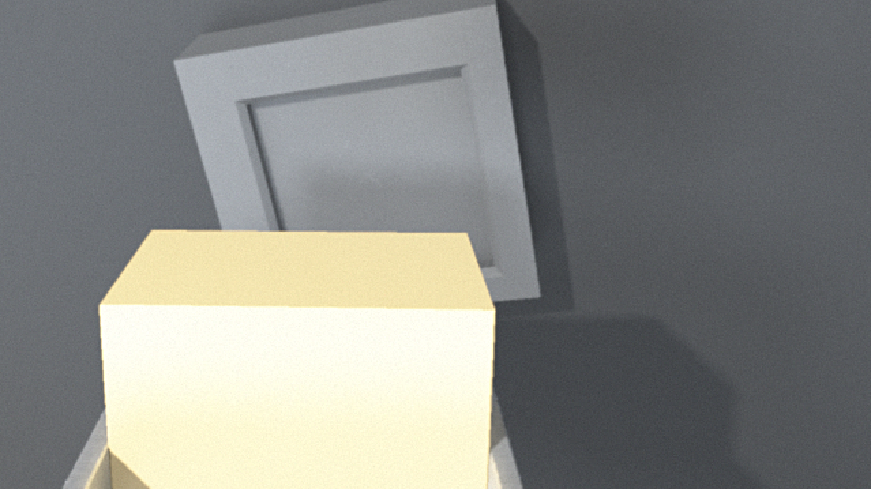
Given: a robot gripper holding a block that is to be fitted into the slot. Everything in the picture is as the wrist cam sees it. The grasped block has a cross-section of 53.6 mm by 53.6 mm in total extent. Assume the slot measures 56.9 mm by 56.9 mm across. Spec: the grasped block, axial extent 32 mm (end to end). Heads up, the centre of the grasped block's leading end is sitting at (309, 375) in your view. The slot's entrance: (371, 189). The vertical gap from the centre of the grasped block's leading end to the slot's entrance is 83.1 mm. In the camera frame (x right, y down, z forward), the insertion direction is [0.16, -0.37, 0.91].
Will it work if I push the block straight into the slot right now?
Not yet. Tilt the block's rear end 4° left and 11° away from the camera, pivoting on its leading end. Roll it 11° counterclockwise, as seen from its rear end. Move the block 3 mm right and 4 mm away from the camera. Then guide it straight in.
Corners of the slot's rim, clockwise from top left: (243, 106), (460, 72), (495, 270), (292, 291)
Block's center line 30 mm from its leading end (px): (297, 478)
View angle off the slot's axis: 27°
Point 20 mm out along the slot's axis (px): (362, 225)
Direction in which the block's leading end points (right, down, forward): [0.05, -0.21, 0.98]
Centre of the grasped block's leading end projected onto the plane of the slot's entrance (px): (362, 175)
